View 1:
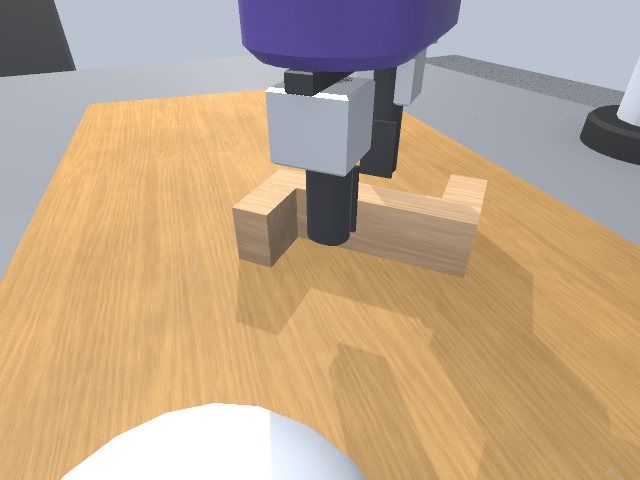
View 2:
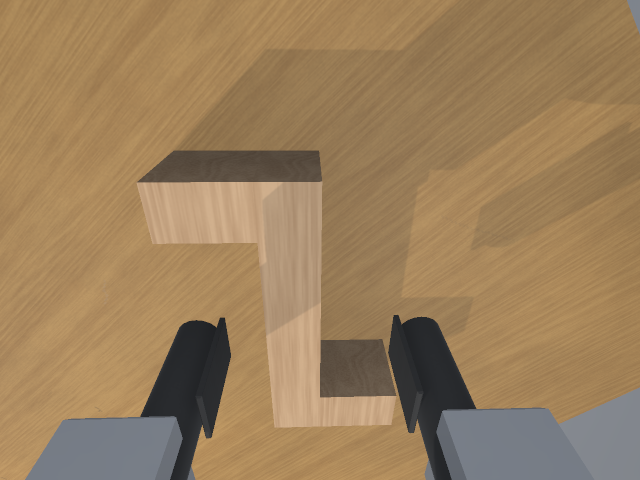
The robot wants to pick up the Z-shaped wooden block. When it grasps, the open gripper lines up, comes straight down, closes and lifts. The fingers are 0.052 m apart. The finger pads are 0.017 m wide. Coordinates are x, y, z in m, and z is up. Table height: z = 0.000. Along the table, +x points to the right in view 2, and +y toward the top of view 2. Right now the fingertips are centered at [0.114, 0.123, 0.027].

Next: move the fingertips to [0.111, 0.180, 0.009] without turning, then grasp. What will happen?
A finger hits the Z-shaped wooden block on the way in.
